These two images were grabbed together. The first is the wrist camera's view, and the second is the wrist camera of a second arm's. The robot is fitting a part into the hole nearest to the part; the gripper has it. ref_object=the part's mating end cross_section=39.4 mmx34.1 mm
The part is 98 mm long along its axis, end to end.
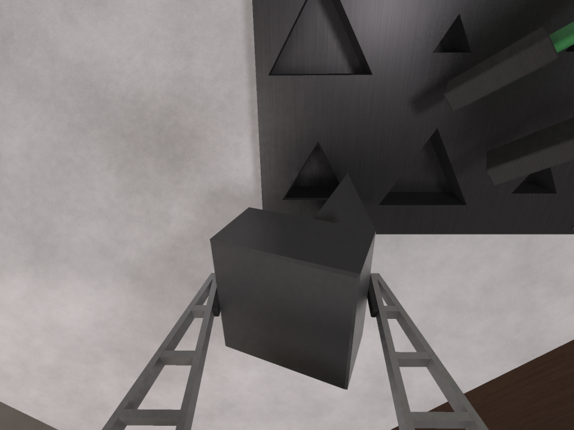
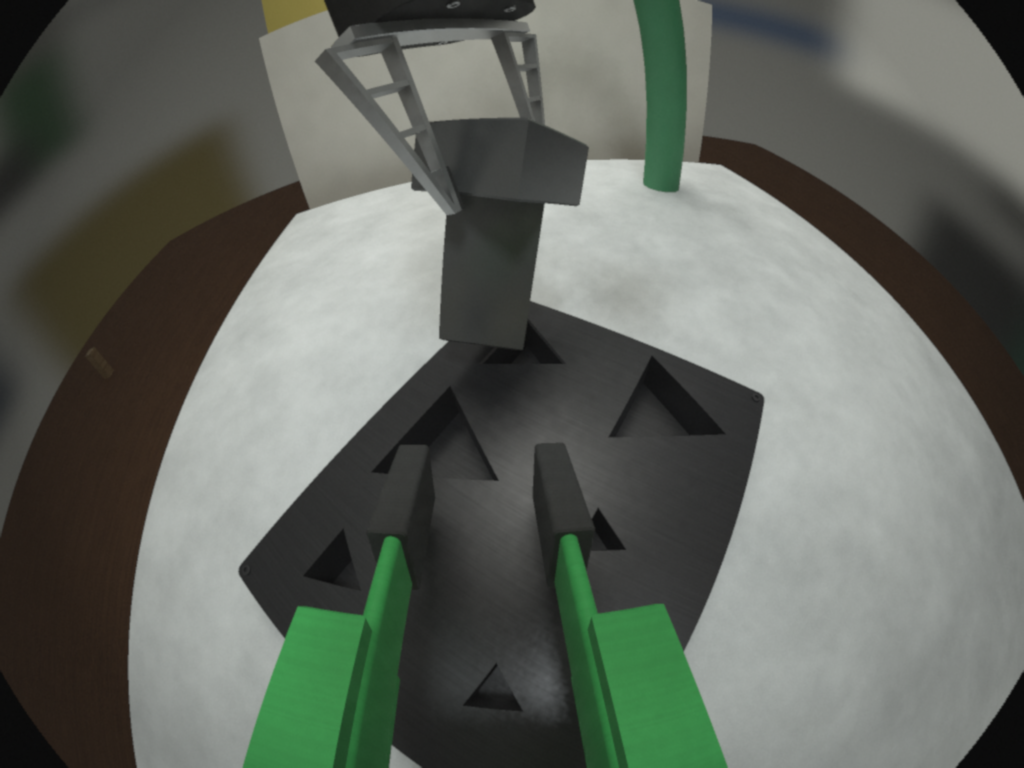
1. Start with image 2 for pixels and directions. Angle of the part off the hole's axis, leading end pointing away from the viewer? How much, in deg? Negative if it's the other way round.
-18.0

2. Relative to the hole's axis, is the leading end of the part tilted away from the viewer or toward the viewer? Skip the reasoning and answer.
Toward

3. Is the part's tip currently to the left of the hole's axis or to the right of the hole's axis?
Left

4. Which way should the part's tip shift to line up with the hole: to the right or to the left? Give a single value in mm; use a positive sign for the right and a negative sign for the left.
+19.6

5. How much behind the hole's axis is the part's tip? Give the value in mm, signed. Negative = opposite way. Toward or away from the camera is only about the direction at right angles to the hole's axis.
-5.7

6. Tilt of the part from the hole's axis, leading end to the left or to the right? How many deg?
Left, 12.9°

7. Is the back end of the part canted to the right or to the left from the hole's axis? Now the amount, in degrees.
Right, 12.9°
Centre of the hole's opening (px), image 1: (316, 181)
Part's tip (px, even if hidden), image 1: (345, 207)
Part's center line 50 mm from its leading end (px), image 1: (320, 250)
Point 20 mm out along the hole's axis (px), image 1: (319, 193)
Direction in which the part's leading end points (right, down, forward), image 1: [0.39, -0.42, 0.82]
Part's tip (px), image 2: (483, 336)
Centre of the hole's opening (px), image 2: (523, 346)
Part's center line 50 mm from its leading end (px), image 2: (494, 234)
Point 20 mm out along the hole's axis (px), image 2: (521, 317)
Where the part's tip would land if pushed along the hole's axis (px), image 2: (487, 358)
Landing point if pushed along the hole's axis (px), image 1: (342, 198)

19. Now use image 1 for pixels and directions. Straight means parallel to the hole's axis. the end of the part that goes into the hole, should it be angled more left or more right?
left

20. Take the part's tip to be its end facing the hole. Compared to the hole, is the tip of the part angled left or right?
Right.

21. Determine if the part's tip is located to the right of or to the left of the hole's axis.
Right

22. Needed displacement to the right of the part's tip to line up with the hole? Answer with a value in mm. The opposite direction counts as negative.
-12.8
